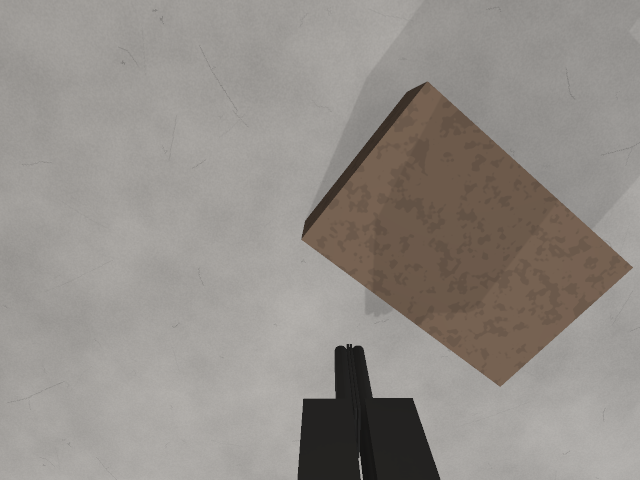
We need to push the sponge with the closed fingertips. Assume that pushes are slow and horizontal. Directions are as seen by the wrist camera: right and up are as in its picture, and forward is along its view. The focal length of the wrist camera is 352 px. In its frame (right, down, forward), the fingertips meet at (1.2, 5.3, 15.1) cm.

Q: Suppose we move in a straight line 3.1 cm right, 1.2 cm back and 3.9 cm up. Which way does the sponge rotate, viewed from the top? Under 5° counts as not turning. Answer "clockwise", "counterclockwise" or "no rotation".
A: no rotation

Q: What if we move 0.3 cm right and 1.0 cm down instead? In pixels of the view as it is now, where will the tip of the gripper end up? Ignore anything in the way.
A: (355, 387)

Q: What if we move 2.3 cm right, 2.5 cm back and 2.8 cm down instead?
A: (419, 465)

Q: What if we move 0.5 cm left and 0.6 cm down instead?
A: (338, 378)
